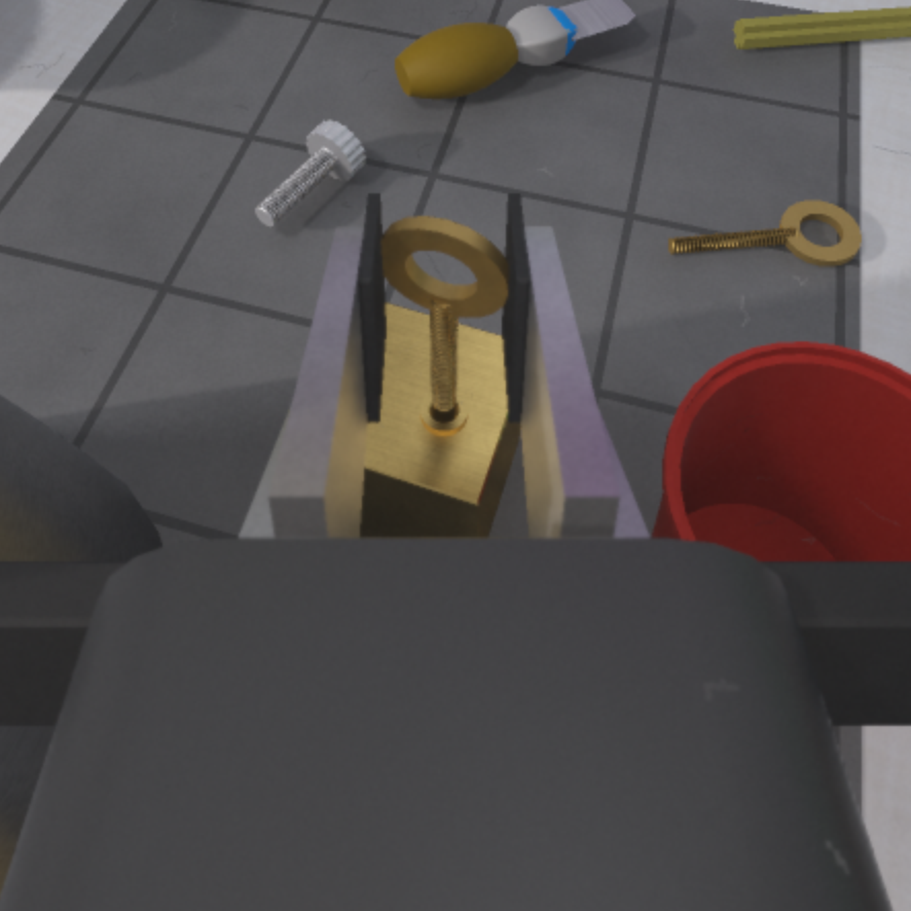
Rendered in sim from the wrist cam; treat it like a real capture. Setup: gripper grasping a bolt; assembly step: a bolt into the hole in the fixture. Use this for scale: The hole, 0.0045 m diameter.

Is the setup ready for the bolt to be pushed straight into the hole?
Yes. It's lined up and straight, so slide it straight in.
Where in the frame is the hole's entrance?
(444, 409)
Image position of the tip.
(444, 400)
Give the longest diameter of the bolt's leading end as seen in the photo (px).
25
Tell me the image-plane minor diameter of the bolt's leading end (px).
22
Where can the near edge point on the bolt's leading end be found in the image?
(444, 412)
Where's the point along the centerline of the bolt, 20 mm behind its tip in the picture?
(444, 331)
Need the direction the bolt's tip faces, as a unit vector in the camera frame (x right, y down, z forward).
[0.00, 0.64, 0.77]
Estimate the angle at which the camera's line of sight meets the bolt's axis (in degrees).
28.3
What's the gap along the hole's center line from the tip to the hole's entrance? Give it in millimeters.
2.8 mm
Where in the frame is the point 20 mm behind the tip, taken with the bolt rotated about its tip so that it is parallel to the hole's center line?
(444, 331)
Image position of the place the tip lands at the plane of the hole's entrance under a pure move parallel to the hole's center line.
(444, 409)
